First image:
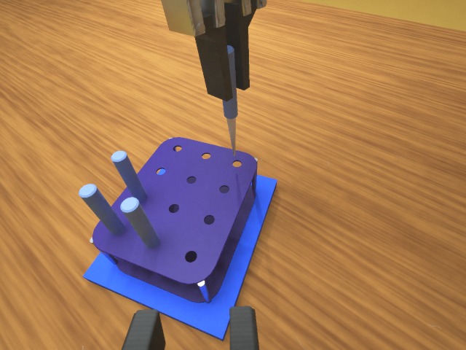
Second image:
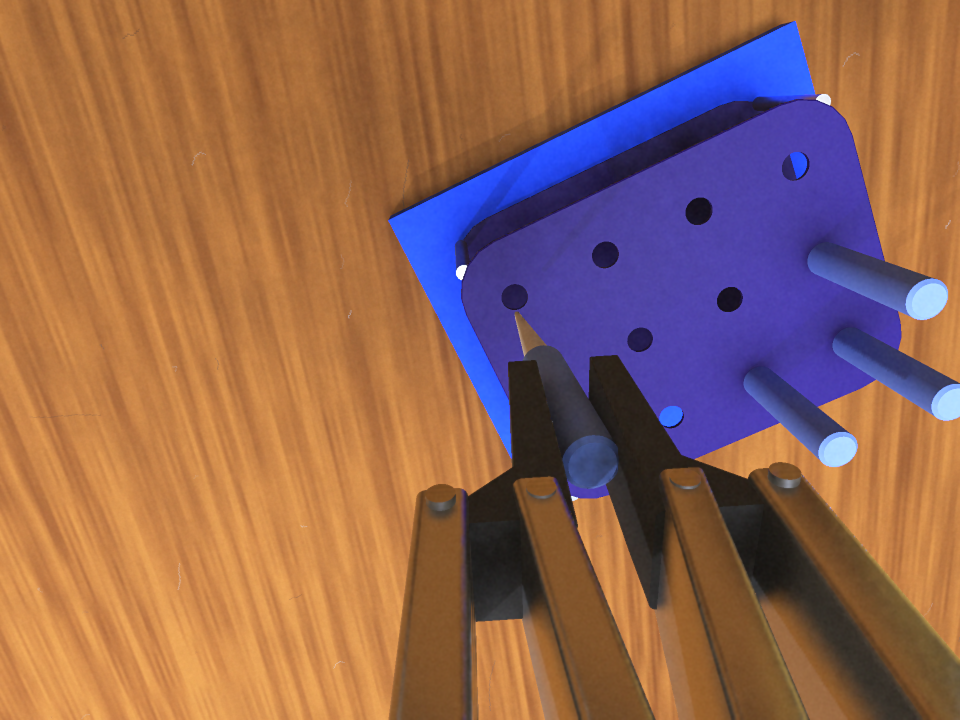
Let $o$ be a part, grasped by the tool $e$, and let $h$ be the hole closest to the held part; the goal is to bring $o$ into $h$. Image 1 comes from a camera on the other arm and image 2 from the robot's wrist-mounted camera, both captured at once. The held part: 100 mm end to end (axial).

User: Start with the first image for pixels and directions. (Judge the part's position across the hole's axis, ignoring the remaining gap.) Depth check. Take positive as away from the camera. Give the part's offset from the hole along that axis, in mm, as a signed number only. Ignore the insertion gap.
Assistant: +2.4

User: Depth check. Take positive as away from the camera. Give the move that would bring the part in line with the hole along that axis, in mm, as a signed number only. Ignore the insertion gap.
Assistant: -2.4

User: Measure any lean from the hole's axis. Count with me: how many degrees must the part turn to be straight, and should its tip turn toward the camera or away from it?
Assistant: 2 degrees, toward the camera.

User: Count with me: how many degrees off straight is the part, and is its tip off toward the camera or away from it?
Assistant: 2 degrees, away from the camera.

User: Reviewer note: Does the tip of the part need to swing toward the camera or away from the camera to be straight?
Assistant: The tip needs to swing 2° toward the camera.

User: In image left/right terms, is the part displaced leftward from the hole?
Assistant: Yes
